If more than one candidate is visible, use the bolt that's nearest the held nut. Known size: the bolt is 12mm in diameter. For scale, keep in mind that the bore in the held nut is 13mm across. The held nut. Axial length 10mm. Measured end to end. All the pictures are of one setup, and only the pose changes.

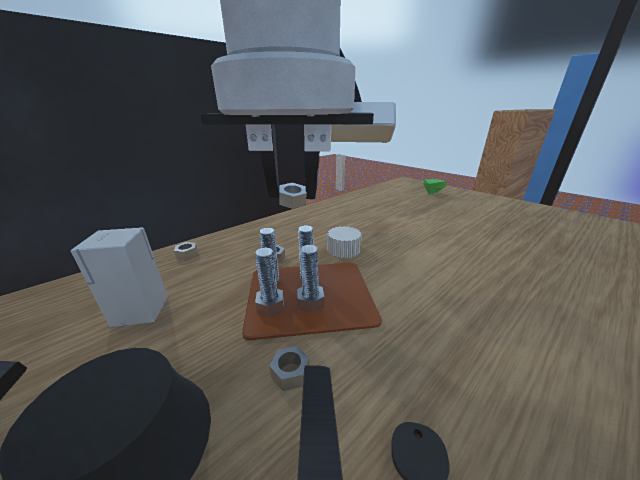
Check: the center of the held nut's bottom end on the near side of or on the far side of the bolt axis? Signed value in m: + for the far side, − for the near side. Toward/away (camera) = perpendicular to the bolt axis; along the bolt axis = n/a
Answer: 0.0016
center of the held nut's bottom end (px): (292, 201)
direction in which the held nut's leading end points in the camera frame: [-0.10, 0.79, 0.60]

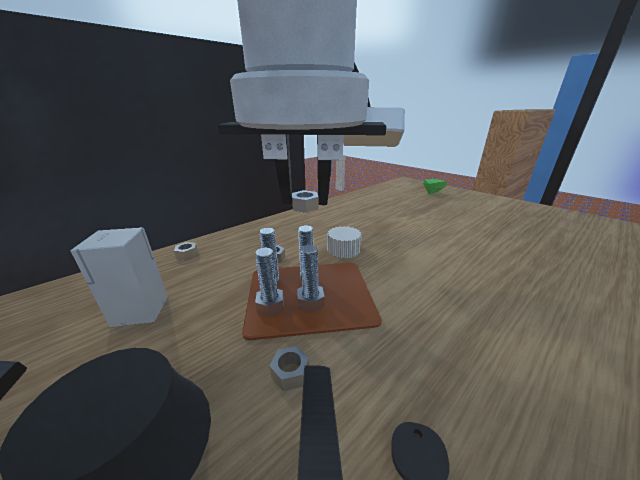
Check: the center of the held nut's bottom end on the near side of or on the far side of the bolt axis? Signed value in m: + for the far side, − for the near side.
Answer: 0.0044
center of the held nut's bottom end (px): (305, 207)
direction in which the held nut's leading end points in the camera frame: [0.01, 0.88, 0.48]

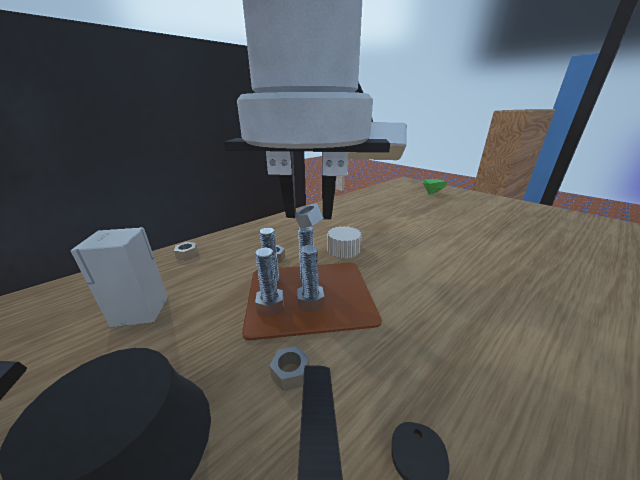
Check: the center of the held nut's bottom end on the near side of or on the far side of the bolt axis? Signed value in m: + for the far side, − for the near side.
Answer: 0.0004
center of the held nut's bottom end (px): (311, 221)
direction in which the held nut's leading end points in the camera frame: [0.38, 0.83, 0.41]

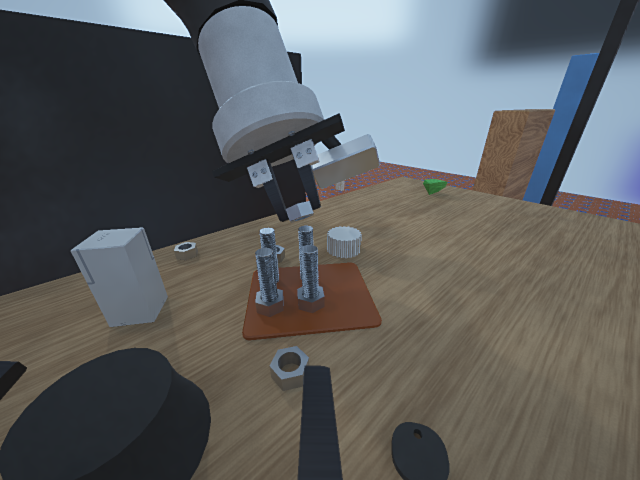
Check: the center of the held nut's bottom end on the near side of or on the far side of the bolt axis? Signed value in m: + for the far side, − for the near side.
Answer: 0.0037
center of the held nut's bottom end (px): (302, 218)
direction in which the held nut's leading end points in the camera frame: [0.33, 0.94, -0.02]

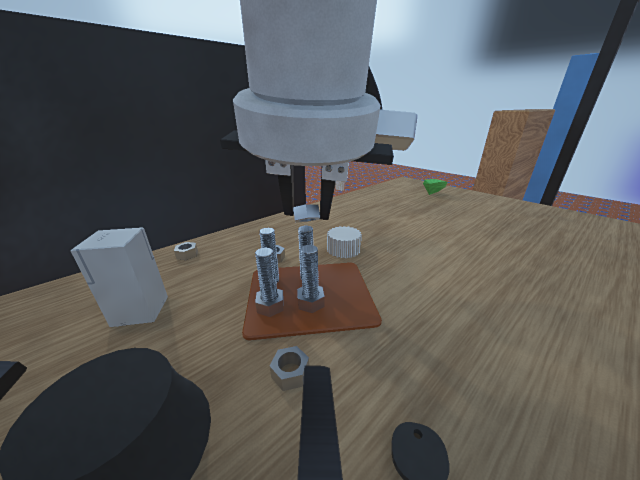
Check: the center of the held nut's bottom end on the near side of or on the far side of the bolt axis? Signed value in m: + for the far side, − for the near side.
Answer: -0.0004
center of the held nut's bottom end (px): (307, 220)
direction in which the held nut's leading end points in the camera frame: [0.13, 0.99, -0.05]

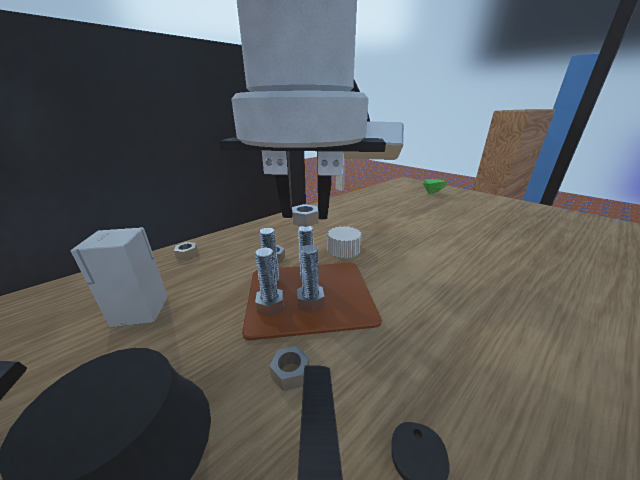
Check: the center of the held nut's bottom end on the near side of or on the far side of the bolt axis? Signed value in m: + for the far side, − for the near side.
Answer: 0.0000
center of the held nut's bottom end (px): (305, 221)
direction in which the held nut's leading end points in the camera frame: [0.01, 0.89, 0.46]

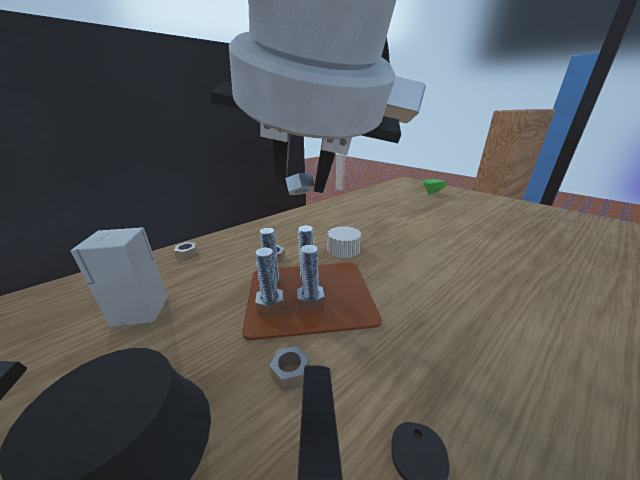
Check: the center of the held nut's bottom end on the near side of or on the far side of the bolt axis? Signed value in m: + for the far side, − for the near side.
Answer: 0.0002
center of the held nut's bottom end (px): (302, 190)
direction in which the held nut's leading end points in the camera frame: [0.23, 0.97, -0.02]
